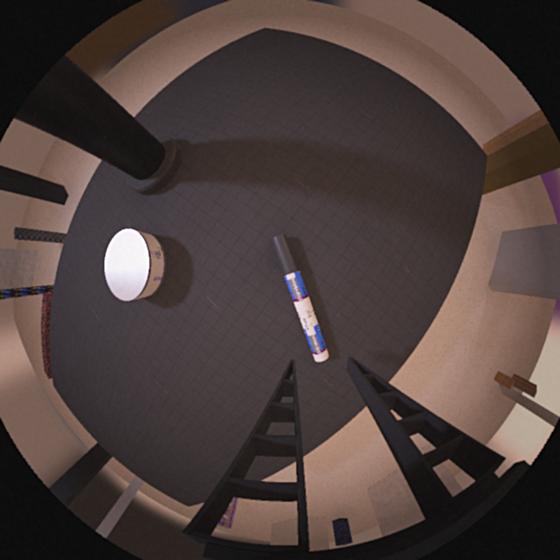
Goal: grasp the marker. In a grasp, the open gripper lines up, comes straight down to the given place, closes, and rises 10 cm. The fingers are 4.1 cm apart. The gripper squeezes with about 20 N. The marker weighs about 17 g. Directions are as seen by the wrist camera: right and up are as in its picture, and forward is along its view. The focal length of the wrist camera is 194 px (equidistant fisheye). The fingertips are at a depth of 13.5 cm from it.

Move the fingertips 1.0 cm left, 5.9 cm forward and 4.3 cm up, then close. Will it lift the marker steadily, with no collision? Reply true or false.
false

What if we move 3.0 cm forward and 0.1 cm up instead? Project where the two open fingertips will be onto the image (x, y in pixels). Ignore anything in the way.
[292, 351] and [337, 349]

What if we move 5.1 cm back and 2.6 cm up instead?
[304, 363] and [383, 356]

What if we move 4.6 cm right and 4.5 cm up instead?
[356, 306] and [401, 304]

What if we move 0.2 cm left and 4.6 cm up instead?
[292, 306] and [348, 305]

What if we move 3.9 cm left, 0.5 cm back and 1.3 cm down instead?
[242, 382] and [297, 384]

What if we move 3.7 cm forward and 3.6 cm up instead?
[292, 311] and [336, 311]

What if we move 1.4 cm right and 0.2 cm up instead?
[312, 363] and [363, 359]
